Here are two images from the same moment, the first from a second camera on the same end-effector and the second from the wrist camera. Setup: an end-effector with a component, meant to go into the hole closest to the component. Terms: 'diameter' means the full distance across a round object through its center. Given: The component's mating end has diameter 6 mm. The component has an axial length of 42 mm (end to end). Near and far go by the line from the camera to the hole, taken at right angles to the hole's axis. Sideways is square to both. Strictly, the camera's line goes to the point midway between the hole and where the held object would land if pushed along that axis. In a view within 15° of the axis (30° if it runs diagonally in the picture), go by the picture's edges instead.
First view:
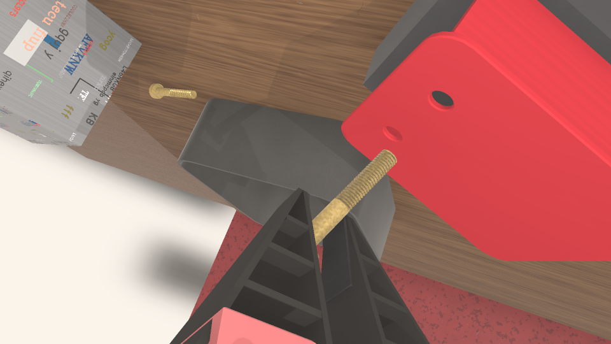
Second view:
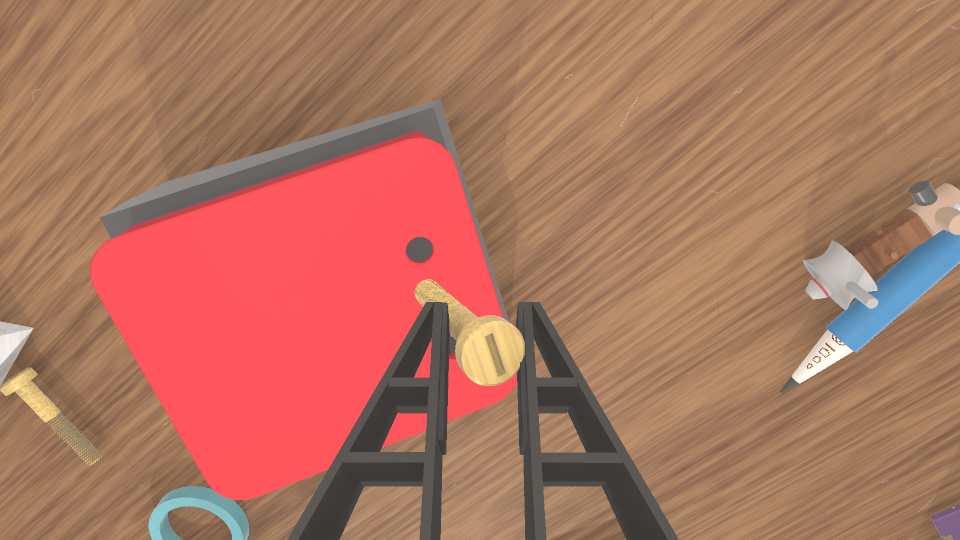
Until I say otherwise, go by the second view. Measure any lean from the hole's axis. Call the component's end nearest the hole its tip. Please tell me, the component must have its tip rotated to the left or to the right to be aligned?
To the right.

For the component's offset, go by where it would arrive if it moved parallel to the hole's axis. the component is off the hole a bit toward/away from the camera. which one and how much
away, 6.2 mm

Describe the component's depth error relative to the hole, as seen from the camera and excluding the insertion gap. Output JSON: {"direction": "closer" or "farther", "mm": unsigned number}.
{"direction": "farther", "mm": 6.2}
